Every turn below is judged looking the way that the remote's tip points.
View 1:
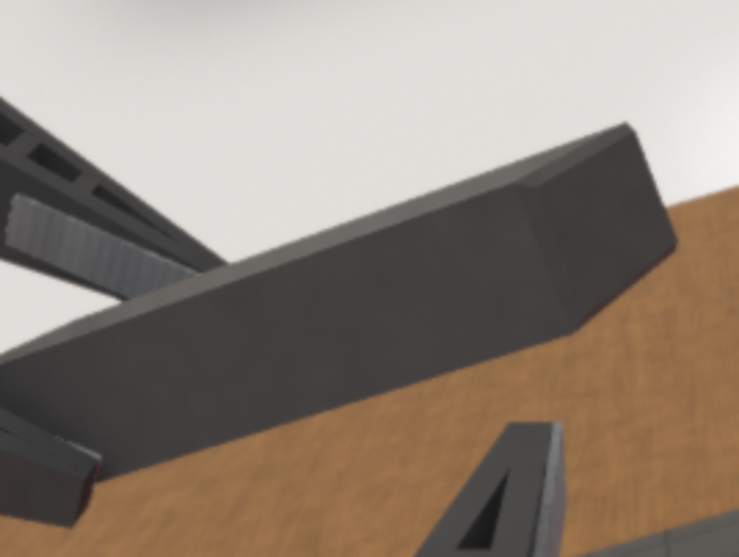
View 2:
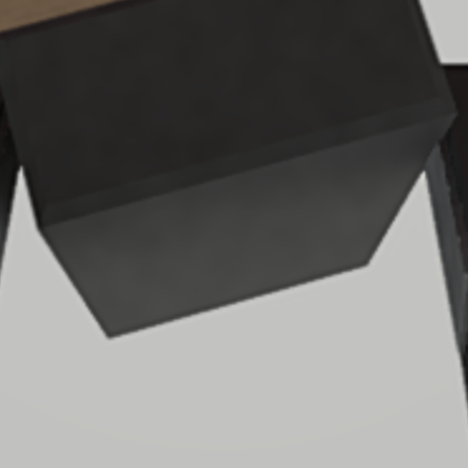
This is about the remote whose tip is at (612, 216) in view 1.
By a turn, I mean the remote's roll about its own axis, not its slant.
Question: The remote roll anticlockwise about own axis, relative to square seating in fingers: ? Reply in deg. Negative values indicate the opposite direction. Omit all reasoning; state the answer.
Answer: +16
